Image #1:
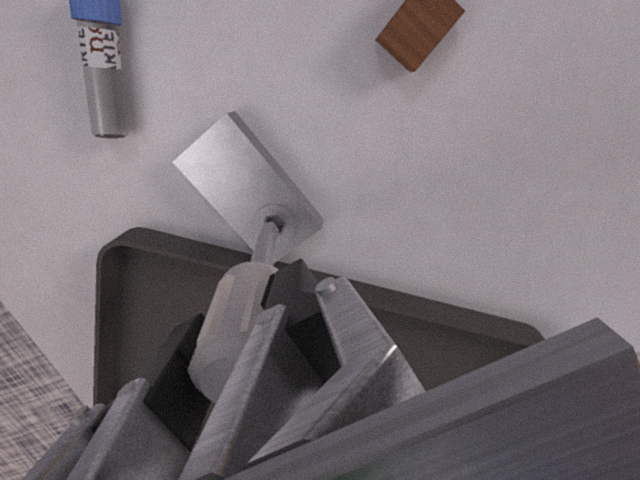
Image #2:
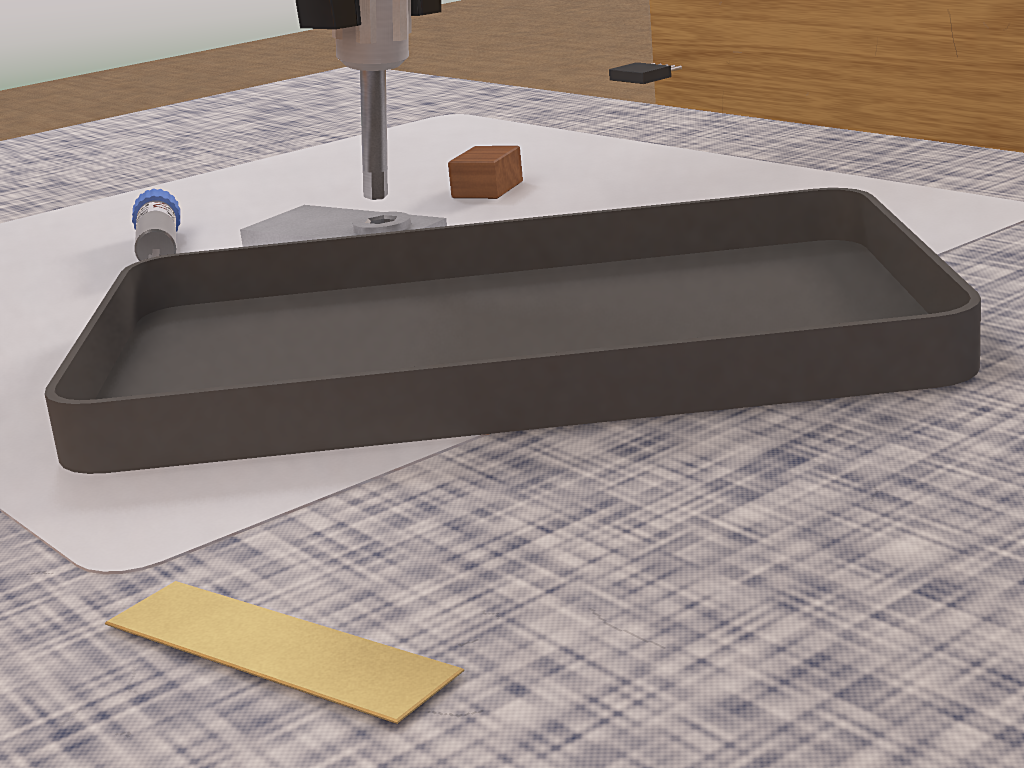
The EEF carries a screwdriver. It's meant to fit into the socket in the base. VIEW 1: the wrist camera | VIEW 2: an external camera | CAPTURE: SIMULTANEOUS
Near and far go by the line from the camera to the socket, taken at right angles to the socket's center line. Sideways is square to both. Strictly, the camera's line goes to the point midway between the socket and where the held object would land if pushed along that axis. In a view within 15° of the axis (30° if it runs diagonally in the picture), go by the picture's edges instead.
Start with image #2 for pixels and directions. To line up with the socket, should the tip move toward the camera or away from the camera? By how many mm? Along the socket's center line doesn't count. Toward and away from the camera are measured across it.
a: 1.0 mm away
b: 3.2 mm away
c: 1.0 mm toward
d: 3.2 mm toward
c

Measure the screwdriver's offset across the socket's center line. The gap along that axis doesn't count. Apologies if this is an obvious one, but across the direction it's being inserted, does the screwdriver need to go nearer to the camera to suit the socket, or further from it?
nearer

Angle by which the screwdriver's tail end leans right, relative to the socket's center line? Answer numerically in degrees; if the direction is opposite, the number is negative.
6

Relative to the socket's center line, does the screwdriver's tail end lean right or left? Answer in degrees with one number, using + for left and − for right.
-6

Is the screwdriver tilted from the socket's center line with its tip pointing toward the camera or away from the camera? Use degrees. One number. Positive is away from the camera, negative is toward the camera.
4

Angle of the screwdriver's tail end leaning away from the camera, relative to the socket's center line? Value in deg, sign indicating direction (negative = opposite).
-4

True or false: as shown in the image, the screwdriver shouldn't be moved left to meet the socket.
True

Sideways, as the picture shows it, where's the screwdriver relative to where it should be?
Too far left
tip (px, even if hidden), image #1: (269, 229)
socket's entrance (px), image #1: (274, 225)
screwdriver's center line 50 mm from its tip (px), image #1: (255, 293)
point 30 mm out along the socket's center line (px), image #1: (261, 251)
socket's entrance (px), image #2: (381, 219)
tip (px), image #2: (375, 196)
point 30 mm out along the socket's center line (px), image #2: (370, 134)
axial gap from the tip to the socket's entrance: 8.0 mm
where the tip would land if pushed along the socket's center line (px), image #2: (378, 219)
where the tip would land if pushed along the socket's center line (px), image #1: (272, 223)
